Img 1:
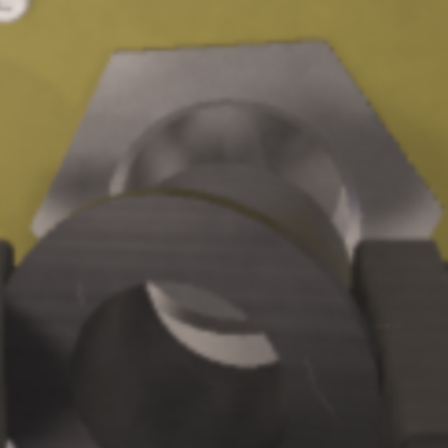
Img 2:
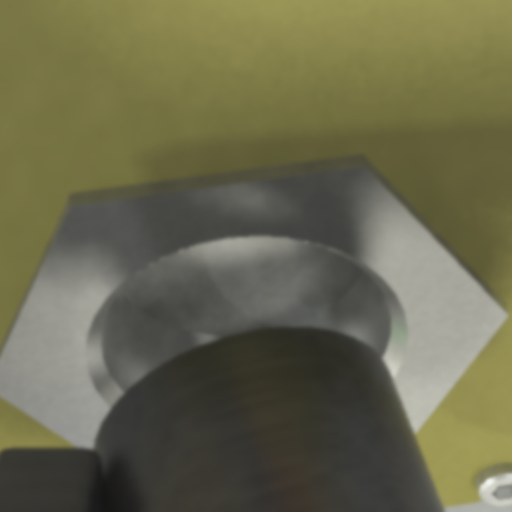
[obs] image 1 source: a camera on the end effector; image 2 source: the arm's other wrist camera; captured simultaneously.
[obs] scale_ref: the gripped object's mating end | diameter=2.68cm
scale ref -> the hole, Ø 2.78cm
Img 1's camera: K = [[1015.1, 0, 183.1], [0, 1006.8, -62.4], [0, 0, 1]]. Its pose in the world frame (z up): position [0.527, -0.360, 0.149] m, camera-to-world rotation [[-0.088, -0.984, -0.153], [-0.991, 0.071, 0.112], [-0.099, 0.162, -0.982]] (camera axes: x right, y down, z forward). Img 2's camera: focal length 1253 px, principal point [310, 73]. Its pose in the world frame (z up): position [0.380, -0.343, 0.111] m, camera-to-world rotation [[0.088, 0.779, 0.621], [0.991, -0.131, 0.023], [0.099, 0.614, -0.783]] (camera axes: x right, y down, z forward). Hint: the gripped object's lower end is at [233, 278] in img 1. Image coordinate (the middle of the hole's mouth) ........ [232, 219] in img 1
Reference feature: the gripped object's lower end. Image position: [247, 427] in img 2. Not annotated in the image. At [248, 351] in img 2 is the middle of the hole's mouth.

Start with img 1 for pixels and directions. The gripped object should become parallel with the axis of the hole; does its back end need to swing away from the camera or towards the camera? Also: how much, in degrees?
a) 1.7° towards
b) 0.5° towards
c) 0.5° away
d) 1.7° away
d
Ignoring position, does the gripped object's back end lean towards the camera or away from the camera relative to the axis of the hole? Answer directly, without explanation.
Towards
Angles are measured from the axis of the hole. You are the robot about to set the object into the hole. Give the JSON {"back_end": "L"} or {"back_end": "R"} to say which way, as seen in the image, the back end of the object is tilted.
{"back_end": "L"}
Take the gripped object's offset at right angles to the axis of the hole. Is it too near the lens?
No
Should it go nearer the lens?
Yes
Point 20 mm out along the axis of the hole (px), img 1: [222, 305]
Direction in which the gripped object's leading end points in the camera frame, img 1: [0.27, -0.11, 0.96]
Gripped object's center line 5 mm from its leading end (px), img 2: [260, 477]
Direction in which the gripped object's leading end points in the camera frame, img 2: [-0.27, -0.63, 0.73]
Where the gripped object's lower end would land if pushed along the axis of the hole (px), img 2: [240, 336]
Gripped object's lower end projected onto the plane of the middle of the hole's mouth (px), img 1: [238, 237]
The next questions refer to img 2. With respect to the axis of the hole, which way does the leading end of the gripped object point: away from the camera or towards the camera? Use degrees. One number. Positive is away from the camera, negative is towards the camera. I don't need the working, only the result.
-2.8
